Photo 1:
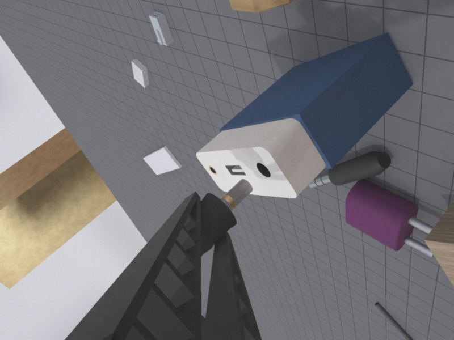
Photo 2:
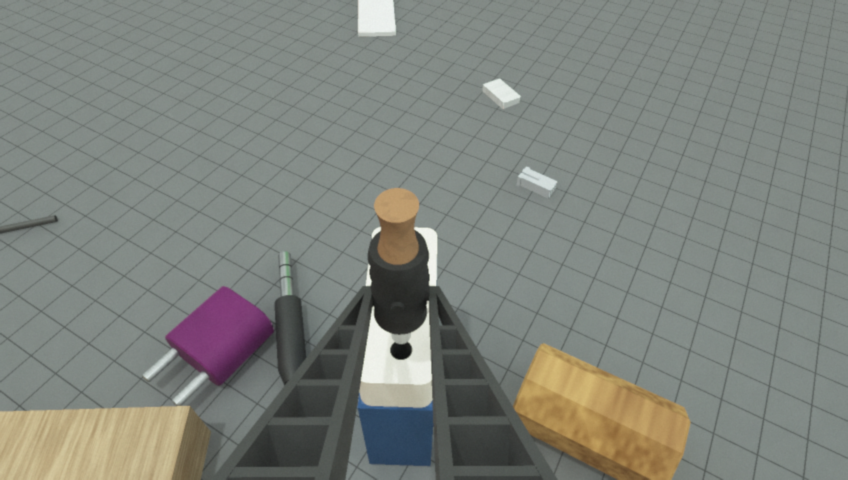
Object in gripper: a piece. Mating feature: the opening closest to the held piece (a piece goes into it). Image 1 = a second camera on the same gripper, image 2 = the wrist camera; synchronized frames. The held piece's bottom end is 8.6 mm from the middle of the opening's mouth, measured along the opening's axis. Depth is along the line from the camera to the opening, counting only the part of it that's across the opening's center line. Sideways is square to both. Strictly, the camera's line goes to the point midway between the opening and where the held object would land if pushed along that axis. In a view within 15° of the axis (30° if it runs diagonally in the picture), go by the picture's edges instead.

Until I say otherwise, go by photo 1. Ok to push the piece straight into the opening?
Yes. It's lined up and straight, so push it straight in.

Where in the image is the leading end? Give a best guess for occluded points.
[247, 184]

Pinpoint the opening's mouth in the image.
[263, 170]

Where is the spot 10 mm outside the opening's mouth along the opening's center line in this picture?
[244, 187]

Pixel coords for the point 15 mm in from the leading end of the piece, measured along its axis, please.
[217, 212]

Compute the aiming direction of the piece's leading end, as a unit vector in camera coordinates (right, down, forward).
[0.69, -0.63, 0.35]

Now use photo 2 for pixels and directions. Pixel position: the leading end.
[401, 335]

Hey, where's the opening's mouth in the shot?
[401, 349]

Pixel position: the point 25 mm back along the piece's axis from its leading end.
[399, 285]

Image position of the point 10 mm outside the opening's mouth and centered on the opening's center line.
[400, 333]

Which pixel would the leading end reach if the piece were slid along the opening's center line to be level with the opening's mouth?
[401, 349]

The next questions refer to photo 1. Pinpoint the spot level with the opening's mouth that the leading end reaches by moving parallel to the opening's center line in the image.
[263, 169]
